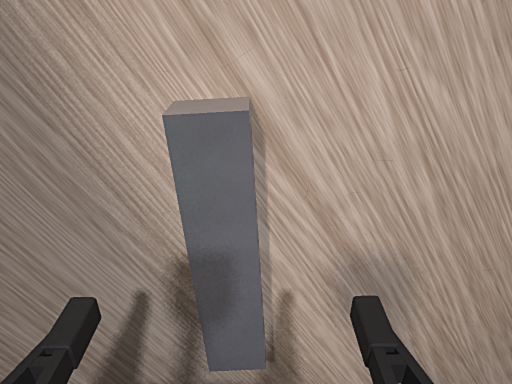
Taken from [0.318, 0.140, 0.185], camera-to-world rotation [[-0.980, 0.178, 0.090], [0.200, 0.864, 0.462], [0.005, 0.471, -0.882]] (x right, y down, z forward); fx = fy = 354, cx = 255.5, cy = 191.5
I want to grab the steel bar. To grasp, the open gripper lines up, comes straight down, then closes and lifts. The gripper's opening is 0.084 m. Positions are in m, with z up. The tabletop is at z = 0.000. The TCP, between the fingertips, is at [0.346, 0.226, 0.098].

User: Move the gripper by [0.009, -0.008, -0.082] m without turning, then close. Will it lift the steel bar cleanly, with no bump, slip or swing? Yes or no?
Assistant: No

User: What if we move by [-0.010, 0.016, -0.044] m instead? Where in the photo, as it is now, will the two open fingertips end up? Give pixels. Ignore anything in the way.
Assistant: [170, 256] and [351, 255]

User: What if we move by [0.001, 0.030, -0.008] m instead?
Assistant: [136, 346] and [349, 345]

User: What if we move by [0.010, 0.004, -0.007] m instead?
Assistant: [84, 306] and [318, 305]

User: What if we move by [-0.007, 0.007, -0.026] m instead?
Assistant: [146, 268] and [352, 267]
